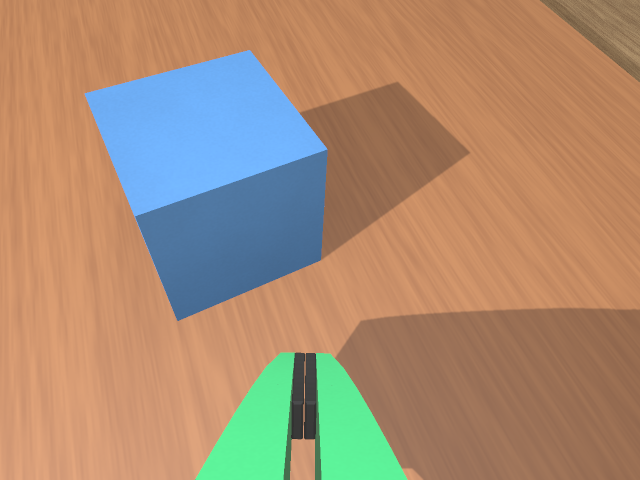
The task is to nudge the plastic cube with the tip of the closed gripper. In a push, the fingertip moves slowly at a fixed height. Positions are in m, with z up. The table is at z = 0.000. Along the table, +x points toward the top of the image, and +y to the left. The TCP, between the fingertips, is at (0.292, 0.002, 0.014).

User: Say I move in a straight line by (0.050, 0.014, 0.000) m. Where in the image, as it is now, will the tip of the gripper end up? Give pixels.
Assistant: (262, 211)

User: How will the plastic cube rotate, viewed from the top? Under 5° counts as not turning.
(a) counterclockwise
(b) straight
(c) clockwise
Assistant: a

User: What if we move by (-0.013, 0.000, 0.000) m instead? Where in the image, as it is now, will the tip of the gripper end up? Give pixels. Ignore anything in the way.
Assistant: (303, 422)

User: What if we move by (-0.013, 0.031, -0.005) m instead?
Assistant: (171, 428)
